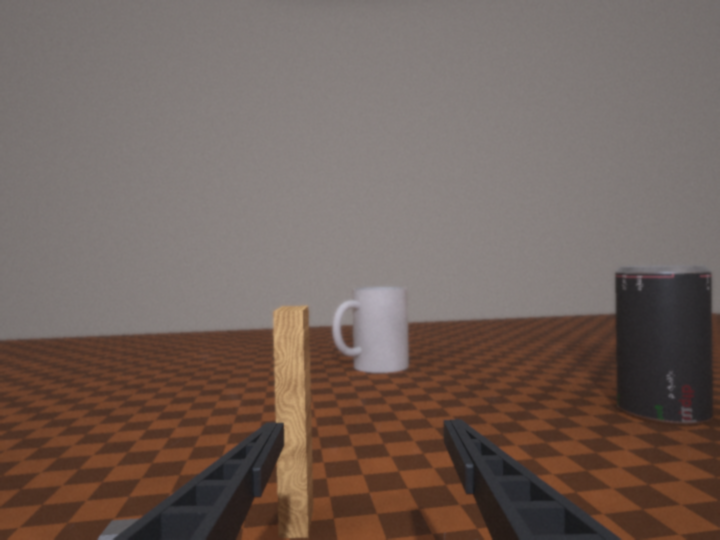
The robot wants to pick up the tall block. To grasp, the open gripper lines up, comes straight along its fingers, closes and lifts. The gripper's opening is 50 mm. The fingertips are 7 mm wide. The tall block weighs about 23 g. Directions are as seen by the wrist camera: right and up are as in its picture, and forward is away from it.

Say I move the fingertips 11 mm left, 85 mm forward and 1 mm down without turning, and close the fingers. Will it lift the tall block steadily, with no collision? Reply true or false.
false

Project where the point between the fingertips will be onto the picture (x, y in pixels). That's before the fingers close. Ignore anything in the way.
(339, 374)

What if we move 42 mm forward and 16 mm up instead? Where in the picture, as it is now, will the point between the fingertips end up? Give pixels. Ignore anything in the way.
(362, 357)

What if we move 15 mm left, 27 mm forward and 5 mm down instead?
(324, 422)
